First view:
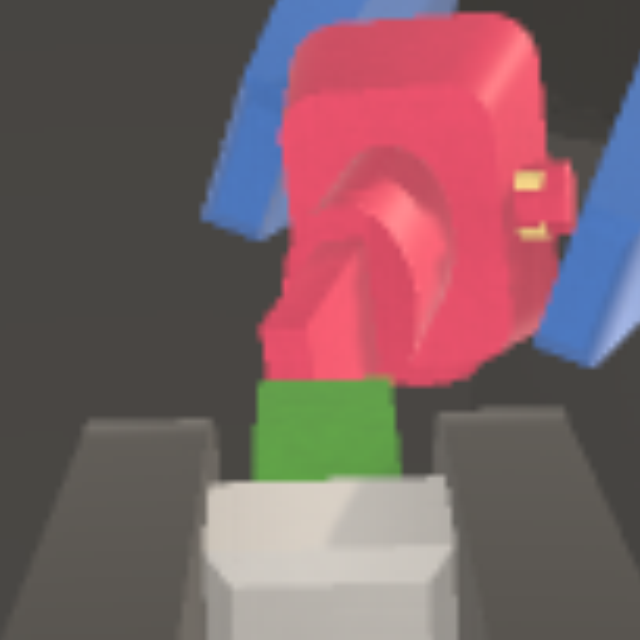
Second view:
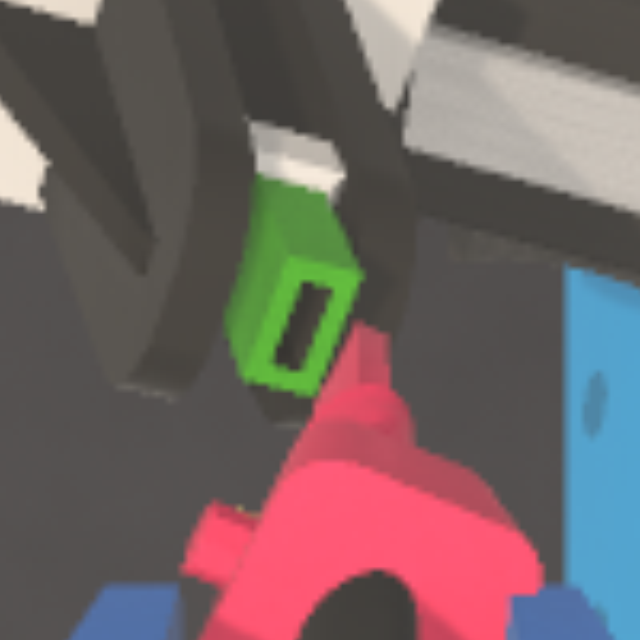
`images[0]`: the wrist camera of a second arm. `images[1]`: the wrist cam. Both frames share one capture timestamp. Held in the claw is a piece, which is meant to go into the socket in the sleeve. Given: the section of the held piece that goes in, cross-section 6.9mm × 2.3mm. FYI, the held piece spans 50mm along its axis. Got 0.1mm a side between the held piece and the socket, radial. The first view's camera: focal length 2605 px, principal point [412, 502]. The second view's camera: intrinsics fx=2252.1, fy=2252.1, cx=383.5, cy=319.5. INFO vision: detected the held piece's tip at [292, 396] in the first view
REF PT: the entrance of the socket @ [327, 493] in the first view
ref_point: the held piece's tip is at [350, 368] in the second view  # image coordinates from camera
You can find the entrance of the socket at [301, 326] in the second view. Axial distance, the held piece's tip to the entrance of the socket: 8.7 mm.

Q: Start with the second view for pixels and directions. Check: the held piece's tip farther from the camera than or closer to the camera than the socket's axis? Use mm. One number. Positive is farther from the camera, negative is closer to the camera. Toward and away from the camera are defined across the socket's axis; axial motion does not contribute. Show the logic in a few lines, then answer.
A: The second view: leading end at [350, 368], socket at [301, 326]
The first view: leading end at [292, 396], socket at [327, 493]
Let g be the gap along the axis, d the offset away from the second view's camera, and s the offset to the right in the second view
s ≈ 2.1 mm
In the second view it looks 3.9 mm out along the axis: 0.48 g + 0.88 d - 0.01 s = 3.9
In the first view it looks 4.5 mm out along the axis: 0.35 g - 0.72 d + 0.6 s = 4.5
Solving: g = 8.7 mm, d = -0.3 mm
Answer: -0.3
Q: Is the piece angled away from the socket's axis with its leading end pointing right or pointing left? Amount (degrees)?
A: 9 degrees right
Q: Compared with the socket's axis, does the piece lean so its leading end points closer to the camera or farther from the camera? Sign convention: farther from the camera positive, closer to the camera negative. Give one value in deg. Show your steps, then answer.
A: Leading end at [350, 368]
30 mm back along its center line: [352, 574]
If it were straight, that would be at [451, 606]
The difference has a component of 60.8 px closer to the camera
At about 14.25 px/mm, that's 60.8 / 14.25 = 4.3 mm
Its tail end leans asin(4.3 / 30) = 8° that way, so its leading end points farther from the camera
Answer: 8
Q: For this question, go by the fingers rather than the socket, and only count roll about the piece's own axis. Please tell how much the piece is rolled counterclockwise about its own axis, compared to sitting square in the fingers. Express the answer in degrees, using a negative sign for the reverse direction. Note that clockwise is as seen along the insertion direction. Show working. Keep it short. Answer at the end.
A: Across its leading end, its midline runs from [335, 361] to [365, 374]
Square in the fingers, that would run from [334, 368] to [367, 368]
So it's rolled about 25° clockwise
Answer: -25
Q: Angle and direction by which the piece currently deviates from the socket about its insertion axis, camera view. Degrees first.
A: 5° clockwise
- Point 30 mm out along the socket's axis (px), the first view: [321, 297]
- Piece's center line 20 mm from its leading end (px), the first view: [370, 272]
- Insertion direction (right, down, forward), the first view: [0.04, 0.36, -0.93]
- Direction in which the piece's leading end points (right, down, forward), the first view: [-0.17, 0.37, -0.92]
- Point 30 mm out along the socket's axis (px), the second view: [387, 544]
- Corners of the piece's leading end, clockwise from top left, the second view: [357, 319], [387, 333], [344, 415], [315, 402]
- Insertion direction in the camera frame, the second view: [-0.21, -0.44, 0.87]
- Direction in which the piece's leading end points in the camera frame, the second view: [-0.02, -0.37, 0.93]
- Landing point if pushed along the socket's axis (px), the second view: [327, 313]
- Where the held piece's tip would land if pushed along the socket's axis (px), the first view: [292, 461]
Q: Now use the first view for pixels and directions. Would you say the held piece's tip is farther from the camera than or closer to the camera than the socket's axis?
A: Closer
